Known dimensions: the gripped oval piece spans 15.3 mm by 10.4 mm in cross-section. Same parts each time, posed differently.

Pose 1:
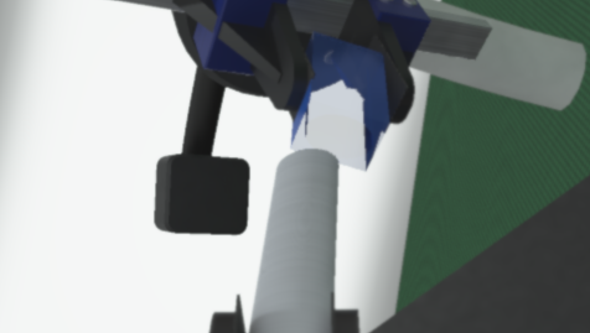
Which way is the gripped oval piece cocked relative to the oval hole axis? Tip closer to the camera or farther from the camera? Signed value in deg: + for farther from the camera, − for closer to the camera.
7
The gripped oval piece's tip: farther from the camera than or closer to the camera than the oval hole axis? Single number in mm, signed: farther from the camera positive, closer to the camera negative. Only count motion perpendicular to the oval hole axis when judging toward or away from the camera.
1.0
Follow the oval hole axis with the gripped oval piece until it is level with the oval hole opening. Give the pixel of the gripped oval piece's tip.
[308, 140]
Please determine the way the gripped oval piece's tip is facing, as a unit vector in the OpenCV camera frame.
[0.06, -0.53, 0.84]

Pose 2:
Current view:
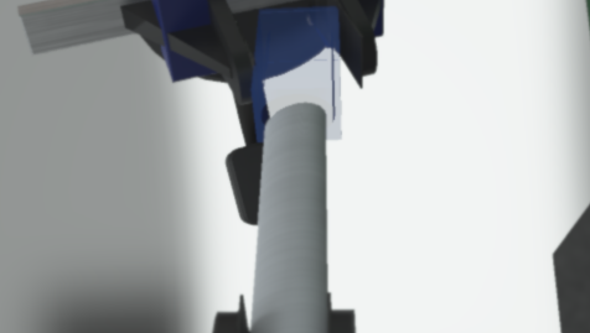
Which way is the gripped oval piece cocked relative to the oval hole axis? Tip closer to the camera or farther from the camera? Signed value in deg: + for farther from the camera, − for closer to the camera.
0
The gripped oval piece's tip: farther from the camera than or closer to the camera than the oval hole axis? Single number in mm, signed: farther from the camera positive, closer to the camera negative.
-1.8
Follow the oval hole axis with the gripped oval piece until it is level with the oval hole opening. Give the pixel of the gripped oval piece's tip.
[295, 109]
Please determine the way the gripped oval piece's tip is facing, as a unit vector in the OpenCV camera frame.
[0.02, -0.70, 0.71]

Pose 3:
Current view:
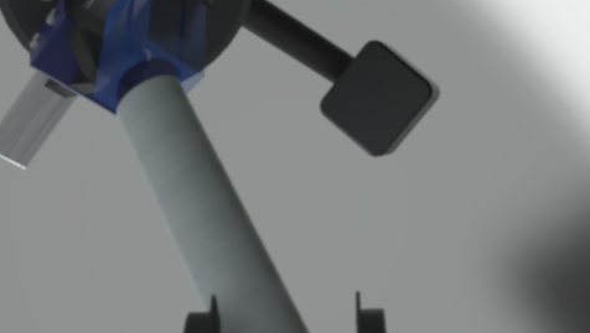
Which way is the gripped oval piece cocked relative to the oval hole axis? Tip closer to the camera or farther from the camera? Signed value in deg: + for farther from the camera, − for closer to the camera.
-6
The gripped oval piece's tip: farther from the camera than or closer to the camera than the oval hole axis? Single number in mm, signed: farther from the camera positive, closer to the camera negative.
-4.6
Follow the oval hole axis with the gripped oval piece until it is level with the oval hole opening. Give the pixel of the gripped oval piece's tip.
[151, 70]
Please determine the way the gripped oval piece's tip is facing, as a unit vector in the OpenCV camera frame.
[-0.43, -0.77, 0.48]
